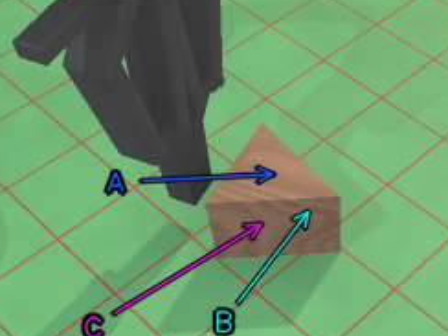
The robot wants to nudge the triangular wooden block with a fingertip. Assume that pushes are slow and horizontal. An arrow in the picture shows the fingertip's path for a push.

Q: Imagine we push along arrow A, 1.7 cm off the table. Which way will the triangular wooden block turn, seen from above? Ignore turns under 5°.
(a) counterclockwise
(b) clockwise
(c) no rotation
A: b
